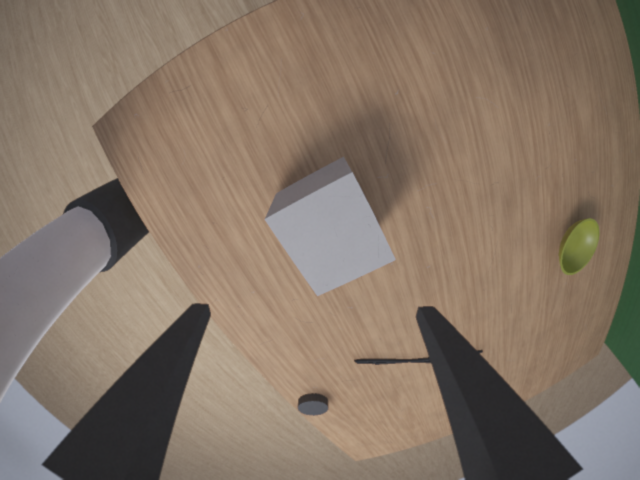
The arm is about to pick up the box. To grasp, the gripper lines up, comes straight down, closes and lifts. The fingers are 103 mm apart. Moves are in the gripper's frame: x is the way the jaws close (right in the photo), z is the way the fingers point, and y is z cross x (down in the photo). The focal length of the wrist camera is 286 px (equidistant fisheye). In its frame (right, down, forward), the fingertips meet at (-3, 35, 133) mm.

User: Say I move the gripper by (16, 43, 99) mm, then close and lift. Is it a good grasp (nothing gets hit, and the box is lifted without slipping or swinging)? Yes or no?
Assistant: No

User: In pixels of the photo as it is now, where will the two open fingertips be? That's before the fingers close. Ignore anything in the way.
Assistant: (271, 273) and (391, 274)

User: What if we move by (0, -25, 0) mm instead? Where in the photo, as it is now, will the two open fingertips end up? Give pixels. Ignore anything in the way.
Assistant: (200, 266) and (427, 269)

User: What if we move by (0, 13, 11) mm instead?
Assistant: (219, 313) and (405, 315)

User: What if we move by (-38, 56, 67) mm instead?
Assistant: (203, 306) and (330, 311)

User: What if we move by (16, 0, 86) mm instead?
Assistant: (266, 234) and (403, 236)
